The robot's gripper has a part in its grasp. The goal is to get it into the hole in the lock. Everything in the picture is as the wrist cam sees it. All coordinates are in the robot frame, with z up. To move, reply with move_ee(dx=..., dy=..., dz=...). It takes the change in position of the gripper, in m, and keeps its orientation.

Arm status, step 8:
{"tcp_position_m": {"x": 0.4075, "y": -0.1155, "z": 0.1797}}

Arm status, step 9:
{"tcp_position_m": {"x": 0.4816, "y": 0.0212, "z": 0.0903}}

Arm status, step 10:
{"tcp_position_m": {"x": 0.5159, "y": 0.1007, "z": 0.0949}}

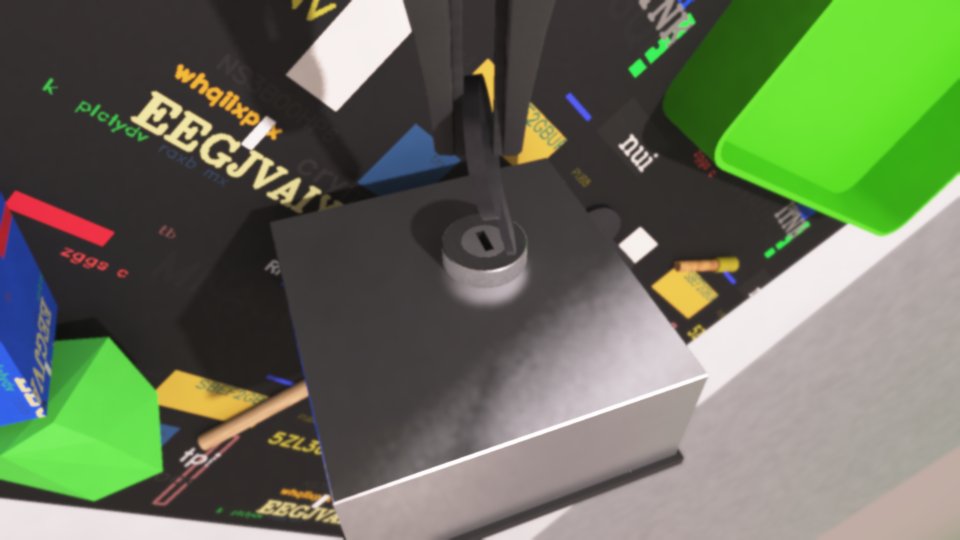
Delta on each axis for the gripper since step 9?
{"x": 0.0343, "y": 0.0795, "z": 0.0046}

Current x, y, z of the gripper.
{"x": 0.5159, "y": 0.1007, "z": 0.0949}

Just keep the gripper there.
move_ee(dx=0.0000, dy=0.0000, dz=0.0000)
